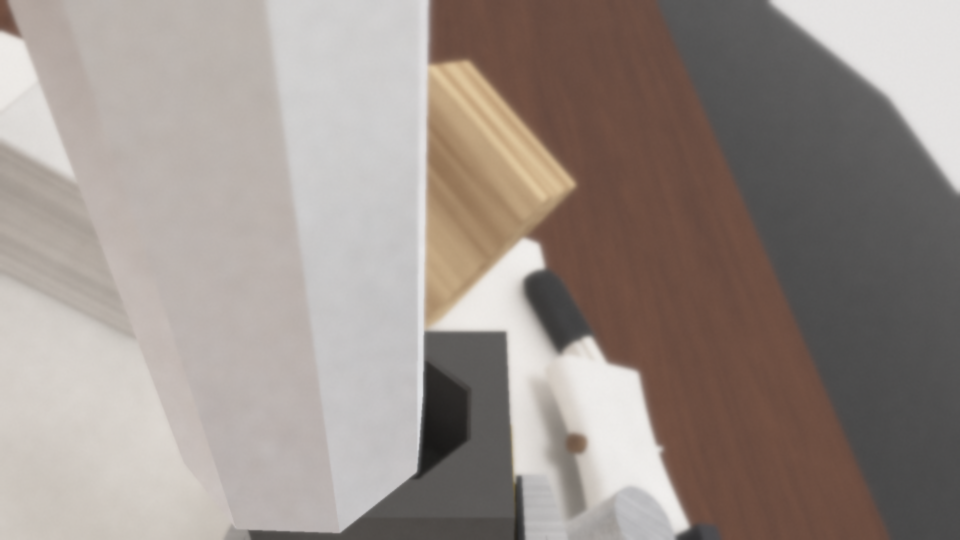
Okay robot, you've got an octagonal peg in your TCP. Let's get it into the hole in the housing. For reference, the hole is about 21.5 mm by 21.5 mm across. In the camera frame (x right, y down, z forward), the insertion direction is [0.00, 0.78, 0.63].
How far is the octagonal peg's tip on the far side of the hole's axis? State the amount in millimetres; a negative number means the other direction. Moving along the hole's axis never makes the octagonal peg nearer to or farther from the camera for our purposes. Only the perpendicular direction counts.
-28.6

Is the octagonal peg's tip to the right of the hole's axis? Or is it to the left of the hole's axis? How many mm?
8.7 mm left

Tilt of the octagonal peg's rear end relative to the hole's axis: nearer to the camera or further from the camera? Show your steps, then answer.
Tip at [309, 427]
30 mm back along its center line: [259, 125]
If it were straight, that would be at [239, 101]
The difference has a component of 22.9 px nearer to the camera
At about 7.79 px/mm, that's 22.9 / 7.79 = 2.9 mm
Its rear end leans asin(2.9 / 30) = 6° that way, so its tip points further from the camera
Final answer: Nearer

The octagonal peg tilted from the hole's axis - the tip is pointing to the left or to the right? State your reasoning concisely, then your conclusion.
Tip at [309, 427]
30 mm back along its center line: [259, 125]
If it were straight, that would be at [239, 101]
The difference has a component of 20.2 px to the right
At about 17.59 px/mm, that's 20.2 / 17.59 = 1.1 mm
Its rear end leans asin(1.1 / 30) = 2° that way, so its tip points to the left
Final answer: Left

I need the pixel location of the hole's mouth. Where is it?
[391, 412]

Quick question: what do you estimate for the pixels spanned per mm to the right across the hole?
7.1

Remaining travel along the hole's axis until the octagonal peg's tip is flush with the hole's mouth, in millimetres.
33.1 mm
